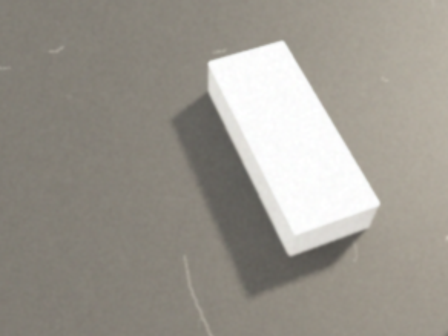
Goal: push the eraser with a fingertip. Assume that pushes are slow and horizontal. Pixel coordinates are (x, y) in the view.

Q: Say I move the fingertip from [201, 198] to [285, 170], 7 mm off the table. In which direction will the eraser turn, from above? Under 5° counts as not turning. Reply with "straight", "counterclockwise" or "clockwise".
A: counterclockwise
